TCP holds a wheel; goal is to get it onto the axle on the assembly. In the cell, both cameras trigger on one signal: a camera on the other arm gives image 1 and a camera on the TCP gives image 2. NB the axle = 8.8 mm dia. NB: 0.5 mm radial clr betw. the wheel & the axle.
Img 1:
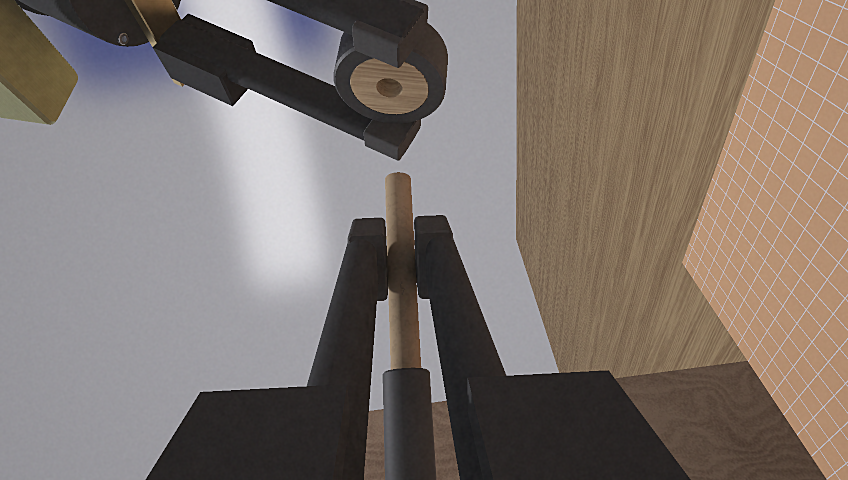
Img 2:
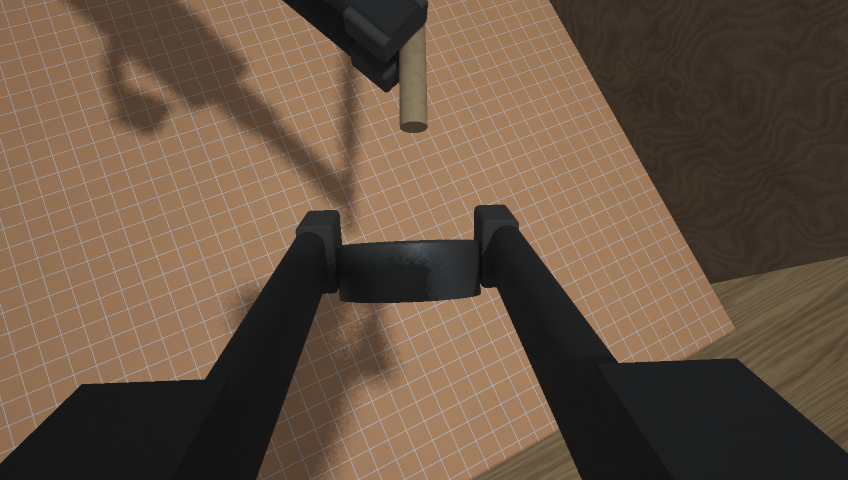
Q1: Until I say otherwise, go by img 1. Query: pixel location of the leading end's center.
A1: [389, 88]
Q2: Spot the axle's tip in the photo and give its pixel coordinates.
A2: [397, 179]
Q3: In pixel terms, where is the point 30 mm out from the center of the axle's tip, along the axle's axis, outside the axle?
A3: [394, 108]
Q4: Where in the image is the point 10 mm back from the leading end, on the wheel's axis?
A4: [392, 67]
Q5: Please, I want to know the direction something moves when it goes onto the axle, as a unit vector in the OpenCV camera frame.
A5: [0.05, 0.92, -0.40]
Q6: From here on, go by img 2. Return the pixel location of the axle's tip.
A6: [413, 127]
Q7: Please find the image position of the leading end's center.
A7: [408, 243]
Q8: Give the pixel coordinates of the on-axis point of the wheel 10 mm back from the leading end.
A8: [409, 277]
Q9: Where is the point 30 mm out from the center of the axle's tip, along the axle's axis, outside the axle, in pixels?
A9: [415, 220]
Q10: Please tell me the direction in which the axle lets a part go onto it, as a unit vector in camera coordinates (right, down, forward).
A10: [-0.02, -0.98, 0.18]
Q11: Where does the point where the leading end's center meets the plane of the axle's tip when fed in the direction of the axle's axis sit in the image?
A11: [406, 125]
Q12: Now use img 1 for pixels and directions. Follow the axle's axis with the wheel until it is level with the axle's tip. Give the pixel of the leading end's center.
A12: [392, 175]
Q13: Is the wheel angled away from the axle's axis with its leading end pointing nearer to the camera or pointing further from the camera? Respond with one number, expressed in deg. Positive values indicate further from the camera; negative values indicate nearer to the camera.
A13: -1.5
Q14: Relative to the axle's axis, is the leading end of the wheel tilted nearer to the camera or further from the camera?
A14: nearer
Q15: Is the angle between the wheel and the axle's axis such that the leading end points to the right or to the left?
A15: left
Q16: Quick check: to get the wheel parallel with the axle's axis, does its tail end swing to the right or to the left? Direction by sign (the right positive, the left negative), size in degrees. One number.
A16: -8.1
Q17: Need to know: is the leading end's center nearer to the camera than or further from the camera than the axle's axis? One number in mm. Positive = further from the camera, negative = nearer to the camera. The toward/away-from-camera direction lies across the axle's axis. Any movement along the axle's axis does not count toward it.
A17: -2
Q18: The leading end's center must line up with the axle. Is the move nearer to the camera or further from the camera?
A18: further
